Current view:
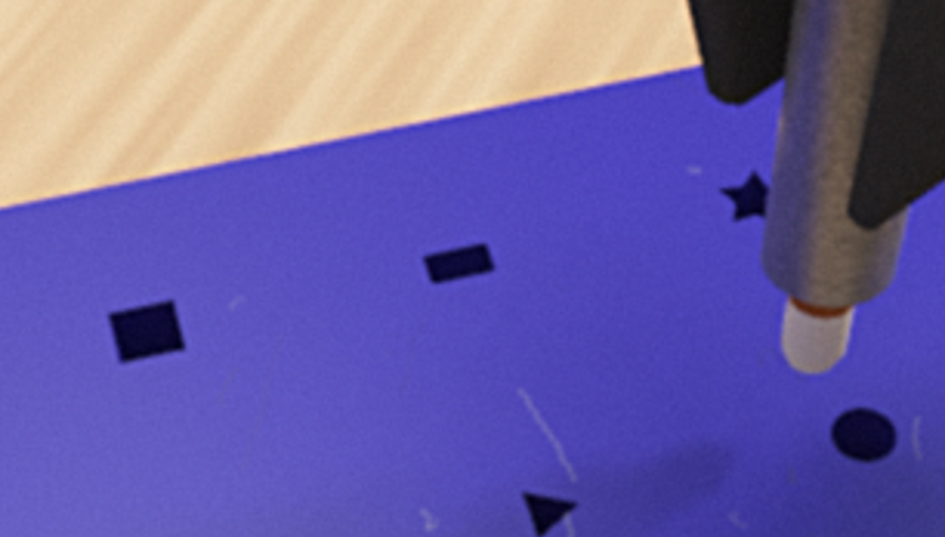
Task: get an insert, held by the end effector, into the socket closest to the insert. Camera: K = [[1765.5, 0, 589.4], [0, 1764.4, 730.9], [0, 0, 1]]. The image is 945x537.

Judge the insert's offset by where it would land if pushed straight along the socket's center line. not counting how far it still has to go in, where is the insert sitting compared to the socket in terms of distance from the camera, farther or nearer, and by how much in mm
farther, 1 mm
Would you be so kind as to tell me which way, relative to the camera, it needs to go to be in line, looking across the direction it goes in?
Toward the camera
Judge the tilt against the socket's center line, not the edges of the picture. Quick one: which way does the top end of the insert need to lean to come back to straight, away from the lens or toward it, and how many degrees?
Toward the lens, 9°
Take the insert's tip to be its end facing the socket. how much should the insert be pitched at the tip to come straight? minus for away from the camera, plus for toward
-9°
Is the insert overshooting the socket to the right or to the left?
left
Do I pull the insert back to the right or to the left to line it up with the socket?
right
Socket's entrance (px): (864, 434)
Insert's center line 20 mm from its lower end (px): (848, 148)
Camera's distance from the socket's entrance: 15.4 cm
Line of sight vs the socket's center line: 38 degrees
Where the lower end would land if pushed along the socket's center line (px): (800, 410)
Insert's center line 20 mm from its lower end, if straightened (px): (847, 178)
